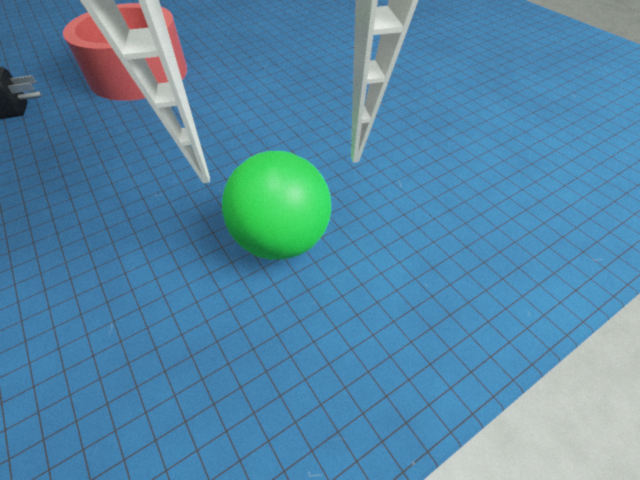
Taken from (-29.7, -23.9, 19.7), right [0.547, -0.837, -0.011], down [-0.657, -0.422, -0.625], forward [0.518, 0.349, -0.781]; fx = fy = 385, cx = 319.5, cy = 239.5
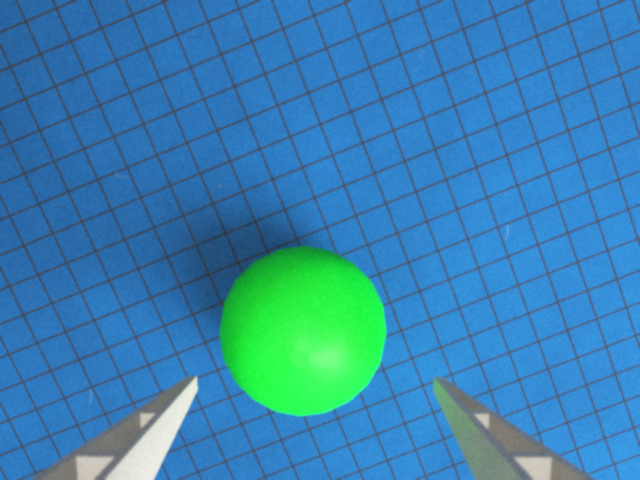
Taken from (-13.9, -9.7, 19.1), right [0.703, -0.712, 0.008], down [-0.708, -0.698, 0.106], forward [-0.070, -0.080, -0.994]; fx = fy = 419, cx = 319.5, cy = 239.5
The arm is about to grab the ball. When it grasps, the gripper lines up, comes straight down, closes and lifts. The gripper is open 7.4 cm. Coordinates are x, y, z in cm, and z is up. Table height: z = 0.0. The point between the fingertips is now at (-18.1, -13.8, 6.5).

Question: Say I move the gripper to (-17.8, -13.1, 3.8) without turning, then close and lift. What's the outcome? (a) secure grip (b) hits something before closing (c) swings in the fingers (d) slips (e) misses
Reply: a

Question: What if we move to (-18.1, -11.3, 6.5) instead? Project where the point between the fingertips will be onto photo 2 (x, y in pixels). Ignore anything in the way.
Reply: (257, 328)

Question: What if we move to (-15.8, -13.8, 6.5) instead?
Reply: (369, 331)
